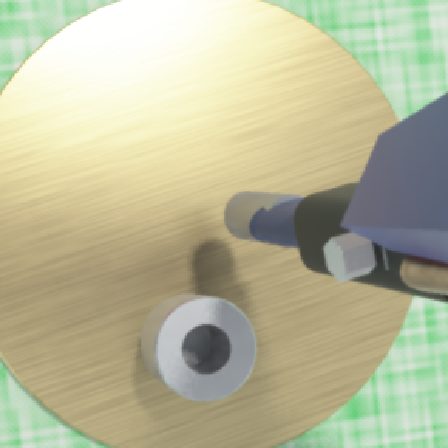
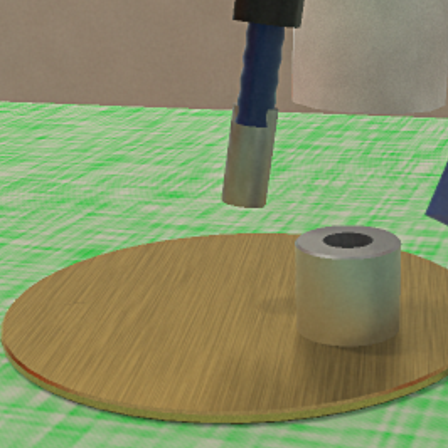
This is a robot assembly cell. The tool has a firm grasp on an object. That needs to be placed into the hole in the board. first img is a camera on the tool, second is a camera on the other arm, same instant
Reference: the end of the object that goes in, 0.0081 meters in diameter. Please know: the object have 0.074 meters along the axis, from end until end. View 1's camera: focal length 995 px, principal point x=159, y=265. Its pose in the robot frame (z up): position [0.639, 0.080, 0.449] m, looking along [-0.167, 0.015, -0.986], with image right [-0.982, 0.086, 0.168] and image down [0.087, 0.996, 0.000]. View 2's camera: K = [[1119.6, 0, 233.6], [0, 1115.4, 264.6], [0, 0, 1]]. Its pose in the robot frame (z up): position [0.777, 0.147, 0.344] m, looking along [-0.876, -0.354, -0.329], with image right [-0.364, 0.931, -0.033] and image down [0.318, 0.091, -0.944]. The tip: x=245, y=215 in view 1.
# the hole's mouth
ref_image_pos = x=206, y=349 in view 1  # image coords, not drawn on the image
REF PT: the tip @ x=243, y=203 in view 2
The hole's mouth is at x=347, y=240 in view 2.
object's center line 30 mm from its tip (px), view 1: x=331, y=226
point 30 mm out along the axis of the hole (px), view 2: x=347, y=61
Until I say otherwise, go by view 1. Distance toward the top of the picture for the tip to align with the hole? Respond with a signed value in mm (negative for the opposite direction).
-22.3
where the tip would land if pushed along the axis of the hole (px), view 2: x=243, y=217
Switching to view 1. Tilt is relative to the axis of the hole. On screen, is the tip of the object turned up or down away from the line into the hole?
up
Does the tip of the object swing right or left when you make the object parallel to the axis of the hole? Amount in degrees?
right, 9°
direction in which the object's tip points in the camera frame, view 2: [-0.13, 0.96, 0.24]
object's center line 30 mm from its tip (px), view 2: x=265, y=35
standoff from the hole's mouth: 2.6 mm
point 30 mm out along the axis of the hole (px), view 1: x=253, y=367
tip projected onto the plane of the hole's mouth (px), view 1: x=241, y=215
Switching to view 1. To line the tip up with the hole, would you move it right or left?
left
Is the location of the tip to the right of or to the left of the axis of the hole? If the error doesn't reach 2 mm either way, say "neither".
right
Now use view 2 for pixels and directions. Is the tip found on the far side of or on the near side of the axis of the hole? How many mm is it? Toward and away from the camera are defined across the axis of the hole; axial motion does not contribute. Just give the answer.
far side, 14.5 mm
